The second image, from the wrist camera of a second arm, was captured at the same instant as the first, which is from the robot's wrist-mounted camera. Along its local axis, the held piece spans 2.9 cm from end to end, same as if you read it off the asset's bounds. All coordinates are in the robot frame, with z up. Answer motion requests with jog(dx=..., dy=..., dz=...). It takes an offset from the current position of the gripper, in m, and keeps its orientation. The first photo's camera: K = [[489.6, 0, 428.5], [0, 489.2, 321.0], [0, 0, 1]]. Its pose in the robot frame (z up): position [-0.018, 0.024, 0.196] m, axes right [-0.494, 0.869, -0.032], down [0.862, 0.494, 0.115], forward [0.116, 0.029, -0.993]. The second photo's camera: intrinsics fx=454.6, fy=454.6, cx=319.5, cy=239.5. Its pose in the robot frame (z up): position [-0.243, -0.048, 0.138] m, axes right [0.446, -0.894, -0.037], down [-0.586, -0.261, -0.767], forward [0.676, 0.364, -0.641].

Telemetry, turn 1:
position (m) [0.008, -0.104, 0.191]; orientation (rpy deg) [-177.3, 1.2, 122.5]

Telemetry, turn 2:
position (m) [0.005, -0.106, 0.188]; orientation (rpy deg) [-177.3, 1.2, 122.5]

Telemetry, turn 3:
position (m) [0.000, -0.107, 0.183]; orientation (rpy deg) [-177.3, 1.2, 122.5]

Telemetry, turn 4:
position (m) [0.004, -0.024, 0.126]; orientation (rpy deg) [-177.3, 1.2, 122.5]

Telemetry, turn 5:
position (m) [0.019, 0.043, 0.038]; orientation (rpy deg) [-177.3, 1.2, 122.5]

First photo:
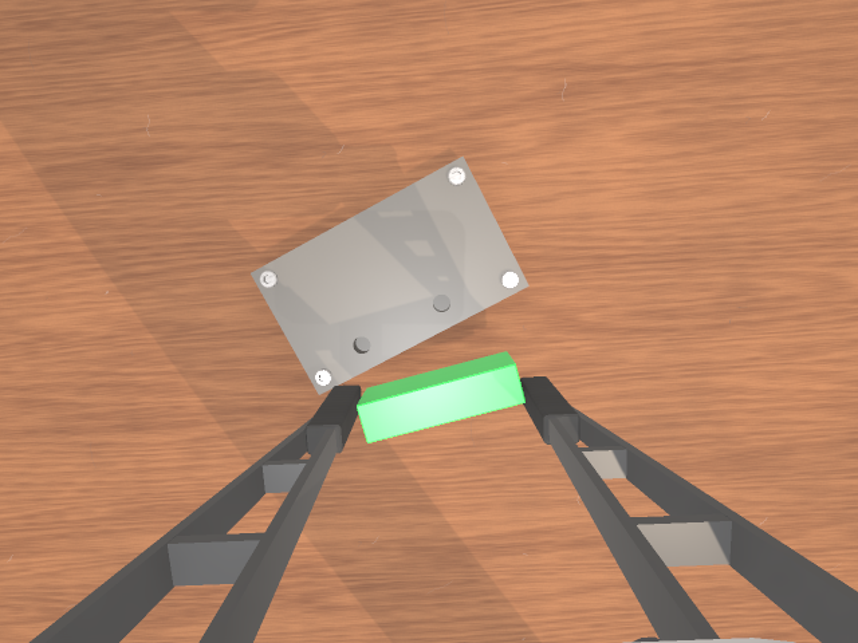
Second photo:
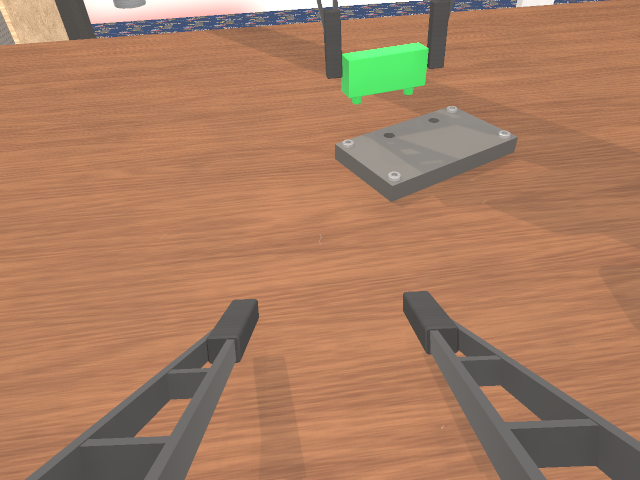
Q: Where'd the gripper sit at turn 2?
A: [0.005, -0.106, 0.188]
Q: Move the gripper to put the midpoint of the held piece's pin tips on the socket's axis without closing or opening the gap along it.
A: jog(dx=-0.010, dy=-0.023, dz=0.000)
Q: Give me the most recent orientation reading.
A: [-177.3, 1.2, 122.5]
